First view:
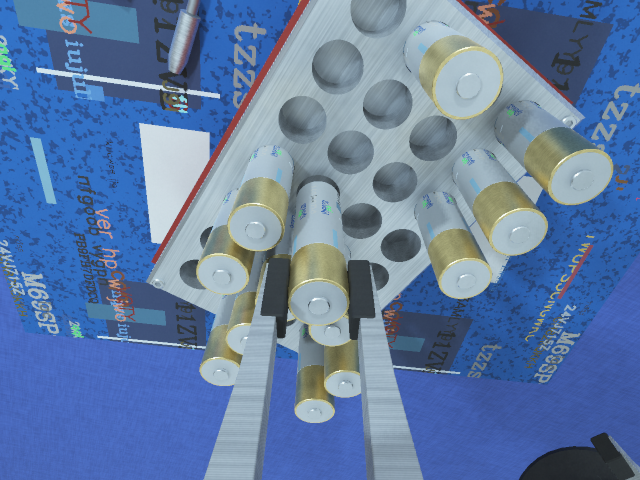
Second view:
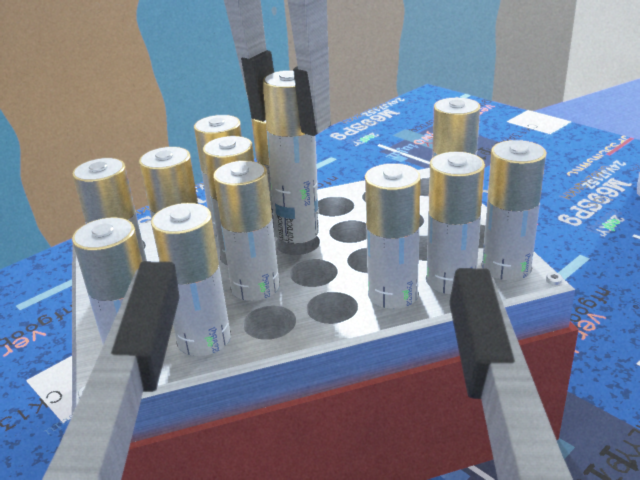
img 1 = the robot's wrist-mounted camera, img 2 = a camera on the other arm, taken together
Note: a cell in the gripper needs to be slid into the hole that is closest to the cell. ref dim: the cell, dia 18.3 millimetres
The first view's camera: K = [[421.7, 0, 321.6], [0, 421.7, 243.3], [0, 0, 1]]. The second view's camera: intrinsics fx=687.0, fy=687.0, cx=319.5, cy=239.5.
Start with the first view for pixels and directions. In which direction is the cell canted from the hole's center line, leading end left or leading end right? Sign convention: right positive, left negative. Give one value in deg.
-1
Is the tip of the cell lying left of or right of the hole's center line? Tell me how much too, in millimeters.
0.0 mm
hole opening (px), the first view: (318, 195)
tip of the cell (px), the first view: (318, 200)
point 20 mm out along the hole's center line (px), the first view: (317, 219)
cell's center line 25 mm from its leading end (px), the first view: (318, 232)
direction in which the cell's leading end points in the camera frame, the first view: [-0.01, -0.55, 0.84]
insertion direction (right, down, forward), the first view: [0.01, -0.57, 0.83]
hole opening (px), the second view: (297, 242)
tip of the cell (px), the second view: (296, 232)
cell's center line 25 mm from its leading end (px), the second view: (293, 177)
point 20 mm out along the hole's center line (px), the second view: (294, 200)
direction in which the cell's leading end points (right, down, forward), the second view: [0.03, 0.85, 0.53]
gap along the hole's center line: 5.1 mm
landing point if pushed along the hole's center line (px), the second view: (297, 242)
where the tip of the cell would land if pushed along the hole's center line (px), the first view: (318, 195)
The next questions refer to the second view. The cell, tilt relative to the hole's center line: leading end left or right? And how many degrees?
2 deg left
